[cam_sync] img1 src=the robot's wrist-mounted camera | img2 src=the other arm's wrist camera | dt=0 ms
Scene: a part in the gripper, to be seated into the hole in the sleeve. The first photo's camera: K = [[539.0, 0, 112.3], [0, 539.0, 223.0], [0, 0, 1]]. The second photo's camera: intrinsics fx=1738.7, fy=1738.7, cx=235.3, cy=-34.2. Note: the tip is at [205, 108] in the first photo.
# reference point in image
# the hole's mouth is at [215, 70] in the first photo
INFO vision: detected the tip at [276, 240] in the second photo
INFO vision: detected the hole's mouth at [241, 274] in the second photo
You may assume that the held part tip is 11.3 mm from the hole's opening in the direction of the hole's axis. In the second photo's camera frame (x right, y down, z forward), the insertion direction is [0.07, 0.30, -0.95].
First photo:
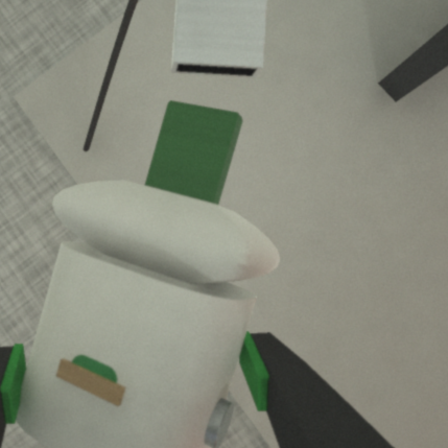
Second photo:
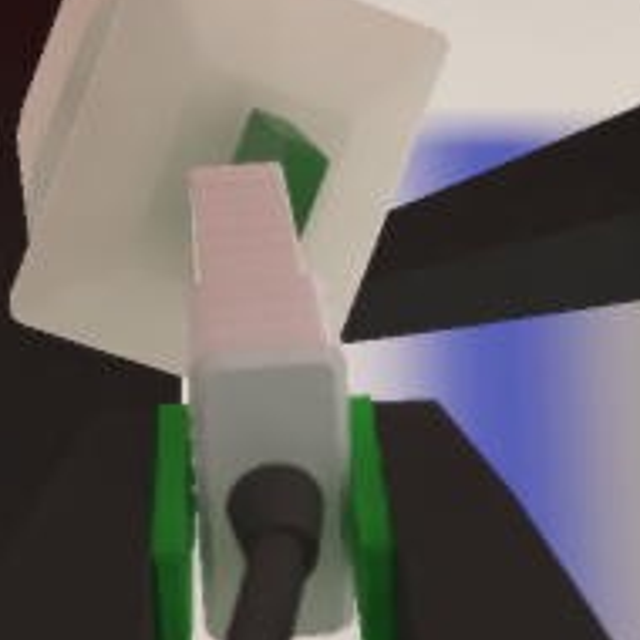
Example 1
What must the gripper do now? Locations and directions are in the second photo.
Swing the part's tail end 6° right and 11° toward the camera, pivoting on its tip. Roll it 25° clockwise, as seen from its tail end. Shift the part 3.9 mm left and 2.9 mm toward the camera. Then push it straight in.

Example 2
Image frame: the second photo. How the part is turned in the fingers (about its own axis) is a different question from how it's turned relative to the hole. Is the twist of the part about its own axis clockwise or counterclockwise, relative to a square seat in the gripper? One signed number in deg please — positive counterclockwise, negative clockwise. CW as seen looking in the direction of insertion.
27

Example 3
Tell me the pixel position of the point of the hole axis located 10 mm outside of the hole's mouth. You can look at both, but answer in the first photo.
[213, 108]

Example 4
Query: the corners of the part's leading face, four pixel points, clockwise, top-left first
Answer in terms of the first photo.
[170, 100], [237, 112], [242, 117], [176, 105]

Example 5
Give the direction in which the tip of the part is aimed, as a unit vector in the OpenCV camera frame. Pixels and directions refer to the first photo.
[0.27, -0.96, -0.05]

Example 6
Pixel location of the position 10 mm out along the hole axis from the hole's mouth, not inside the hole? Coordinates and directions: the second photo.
[234, 227]

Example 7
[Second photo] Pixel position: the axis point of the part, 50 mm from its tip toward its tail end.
[210, 144]

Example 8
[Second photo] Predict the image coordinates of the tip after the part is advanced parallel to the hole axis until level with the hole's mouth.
[287, 294]

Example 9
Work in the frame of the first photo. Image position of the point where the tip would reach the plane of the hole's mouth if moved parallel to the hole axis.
[208, 63]

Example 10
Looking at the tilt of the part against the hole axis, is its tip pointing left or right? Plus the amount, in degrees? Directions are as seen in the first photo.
right, 12°

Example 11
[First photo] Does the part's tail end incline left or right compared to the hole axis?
left
